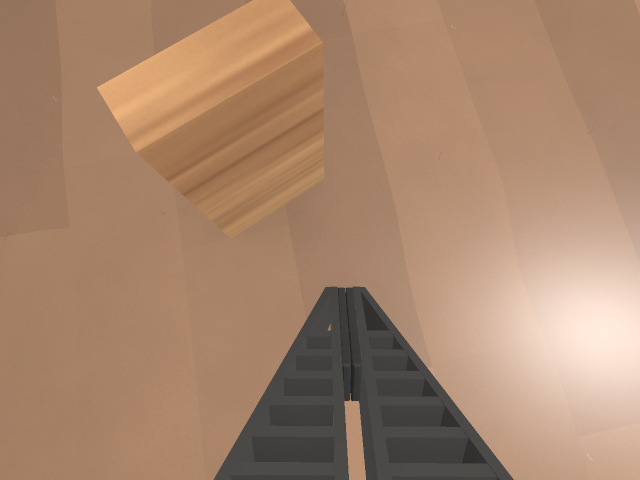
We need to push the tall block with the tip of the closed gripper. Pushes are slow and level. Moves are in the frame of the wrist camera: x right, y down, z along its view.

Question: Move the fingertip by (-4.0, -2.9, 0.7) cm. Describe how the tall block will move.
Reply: It slides, and turns clockwise by about 30° (seen from above).
